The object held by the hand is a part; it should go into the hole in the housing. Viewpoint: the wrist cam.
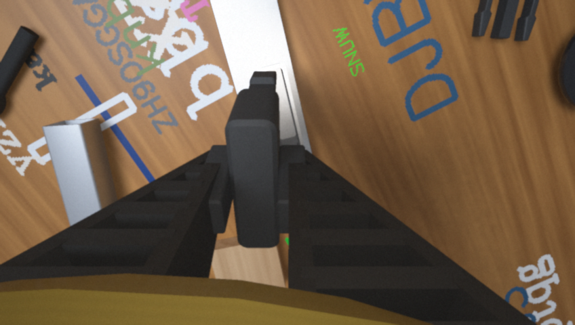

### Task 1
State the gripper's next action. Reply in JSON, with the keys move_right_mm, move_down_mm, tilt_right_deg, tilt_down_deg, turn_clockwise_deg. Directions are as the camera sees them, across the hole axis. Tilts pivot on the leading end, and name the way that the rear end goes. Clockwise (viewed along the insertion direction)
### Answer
{"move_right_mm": 5.7, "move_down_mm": 1.7, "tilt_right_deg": 3, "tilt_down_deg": -15, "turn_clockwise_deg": -13}
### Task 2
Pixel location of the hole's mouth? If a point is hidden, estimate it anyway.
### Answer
(282, 112)
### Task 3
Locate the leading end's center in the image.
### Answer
(266, 112)
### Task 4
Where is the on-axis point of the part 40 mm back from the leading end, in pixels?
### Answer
(256, 180)
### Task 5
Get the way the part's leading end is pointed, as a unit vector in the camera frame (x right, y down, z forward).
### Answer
[0.00, -0.54, 0.84]
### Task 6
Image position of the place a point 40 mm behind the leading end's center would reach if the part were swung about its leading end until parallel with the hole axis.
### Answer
(265, 138)
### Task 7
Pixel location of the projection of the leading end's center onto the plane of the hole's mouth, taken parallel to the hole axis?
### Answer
(266, 107)
